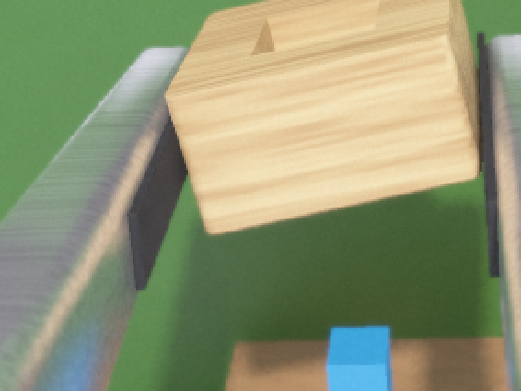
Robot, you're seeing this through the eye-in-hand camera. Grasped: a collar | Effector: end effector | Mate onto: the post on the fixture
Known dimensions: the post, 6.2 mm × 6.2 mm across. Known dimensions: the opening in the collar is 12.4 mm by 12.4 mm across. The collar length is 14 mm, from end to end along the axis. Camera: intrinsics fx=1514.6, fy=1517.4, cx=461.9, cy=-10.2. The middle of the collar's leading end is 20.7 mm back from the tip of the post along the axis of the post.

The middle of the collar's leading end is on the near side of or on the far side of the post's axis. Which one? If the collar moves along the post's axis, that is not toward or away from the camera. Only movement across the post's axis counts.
far side
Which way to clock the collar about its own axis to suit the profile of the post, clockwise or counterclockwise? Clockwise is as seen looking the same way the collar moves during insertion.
clockwise
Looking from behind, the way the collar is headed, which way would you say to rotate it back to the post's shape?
Clockwise.
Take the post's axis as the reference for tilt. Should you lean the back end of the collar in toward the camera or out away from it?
toward
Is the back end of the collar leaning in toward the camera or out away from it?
away
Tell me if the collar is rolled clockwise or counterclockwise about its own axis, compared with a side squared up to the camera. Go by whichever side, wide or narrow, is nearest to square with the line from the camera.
clockwise
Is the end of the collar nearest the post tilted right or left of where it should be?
right
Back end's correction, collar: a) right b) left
a
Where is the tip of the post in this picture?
(358, 346)
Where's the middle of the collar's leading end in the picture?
(353, 153)
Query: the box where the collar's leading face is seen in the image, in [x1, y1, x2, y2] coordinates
[204, 81, 483, 238]
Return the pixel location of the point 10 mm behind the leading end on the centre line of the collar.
(329, 64)
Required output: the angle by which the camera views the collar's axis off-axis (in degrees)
69 degrees
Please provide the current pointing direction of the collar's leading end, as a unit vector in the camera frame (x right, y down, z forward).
[0.23, 0.94, 0.27]
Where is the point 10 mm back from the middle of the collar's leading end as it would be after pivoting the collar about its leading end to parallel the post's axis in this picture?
(347, 68)
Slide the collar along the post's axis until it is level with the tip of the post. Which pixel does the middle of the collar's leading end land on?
(366, 316)
